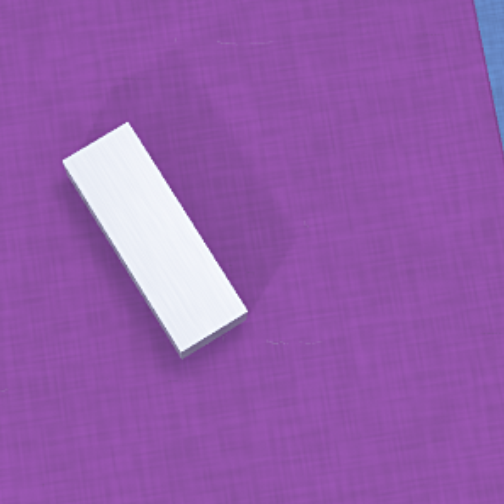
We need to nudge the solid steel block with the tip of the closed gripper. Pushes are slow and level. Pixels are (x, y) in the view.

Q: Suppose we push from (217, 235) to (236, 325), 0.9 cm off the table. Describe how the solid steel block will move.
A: It slides, and turns clockwise by about 10° (seen from above).
